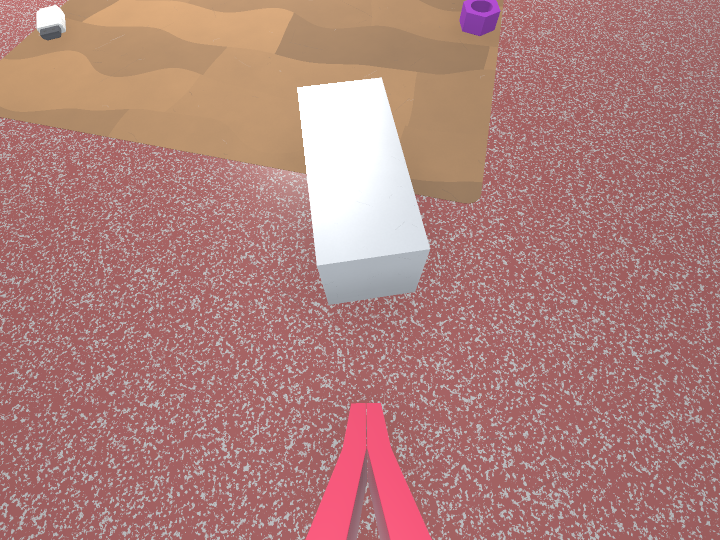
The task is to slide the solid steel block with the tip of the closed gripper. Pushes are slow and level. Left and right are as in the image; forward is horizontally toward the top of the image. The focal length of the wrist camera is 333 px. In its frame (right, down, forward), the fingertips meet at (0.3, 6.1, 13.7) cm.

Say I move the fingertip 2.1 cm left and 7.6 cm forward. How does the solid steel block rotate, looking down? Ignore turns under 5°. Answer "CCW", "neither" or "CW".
CW

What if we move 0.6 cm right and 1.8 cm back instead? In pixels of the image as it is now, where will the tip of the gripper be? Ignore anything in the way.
(381, 468)

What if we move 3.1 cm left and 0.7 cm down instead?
(295, 417)
